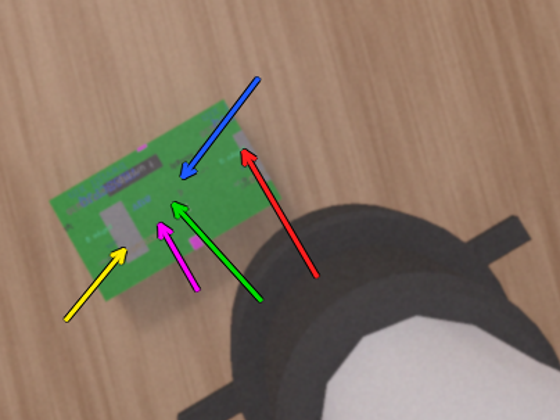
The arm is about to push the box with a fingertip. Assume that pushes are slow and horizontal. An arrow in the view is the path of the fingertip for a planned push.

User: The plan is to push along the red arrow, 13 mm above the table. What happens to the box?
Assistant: It slides, and turns counterclockwise by about 30° (seen from above).
